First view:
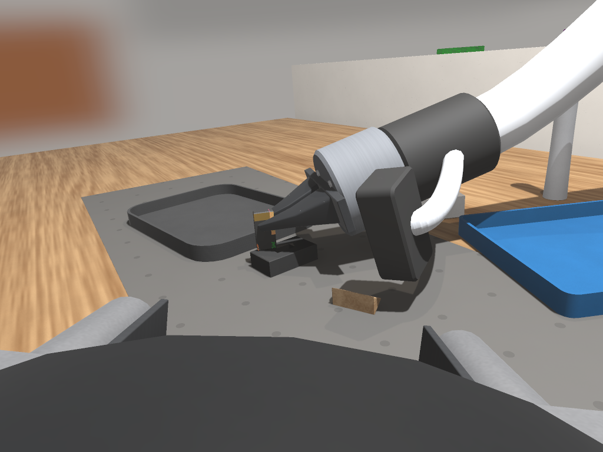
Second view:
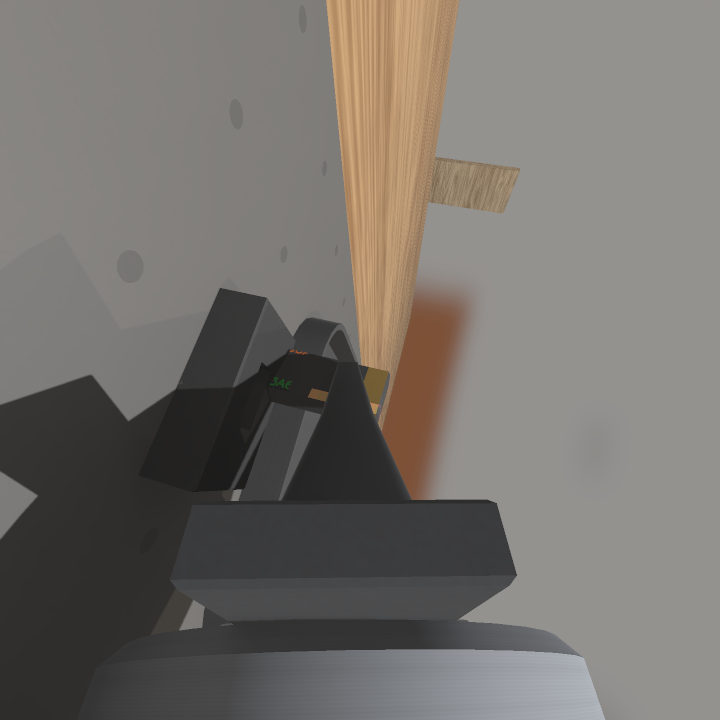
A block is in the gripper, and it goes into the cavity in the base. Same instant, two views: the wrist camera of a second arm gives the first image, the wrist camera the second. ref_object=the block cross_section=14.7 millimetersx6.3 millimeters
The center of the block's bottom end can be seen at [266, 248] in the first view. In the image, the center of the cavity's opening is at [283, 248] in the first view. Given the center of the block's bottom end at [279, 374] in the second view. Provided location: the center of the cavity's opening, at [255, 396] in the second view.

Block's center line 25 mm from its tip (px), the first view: [263, 217]
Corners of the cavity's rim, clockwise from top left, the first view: [271, 250], [289, 244], [295, 246], [277, 252]
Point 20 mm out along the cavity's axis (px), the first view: [281, 223]
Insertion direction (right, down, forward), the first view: [0.07, 0.94, 0.34]
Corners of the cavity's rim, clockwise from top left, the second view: [261, 361], [271, 371], [250, 430], [237, 426]
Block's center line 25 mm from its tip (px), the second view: [365, 395]
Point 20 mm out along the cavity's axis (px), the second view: [332, 416]
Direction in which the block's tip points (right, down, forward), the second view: [-0.96, -0.22, 0.17]
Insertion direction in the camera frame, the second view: [-0.96, -0.22, 0.15]
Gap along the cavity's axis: 0.2 mm
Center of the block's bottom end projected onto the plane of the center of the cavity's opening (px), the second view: [279, 374]
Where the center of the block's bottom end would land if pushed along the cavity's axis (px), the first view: [266, 248]
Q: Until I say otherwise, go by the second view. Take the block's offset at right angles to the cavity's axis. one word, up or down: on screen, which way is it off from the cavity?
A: up
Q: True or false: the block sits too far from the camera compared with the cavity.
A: True
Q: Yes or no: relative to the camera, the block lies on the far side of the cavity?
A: Yes
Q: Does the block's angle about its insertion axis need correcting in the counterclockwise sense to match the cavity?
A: Yes.
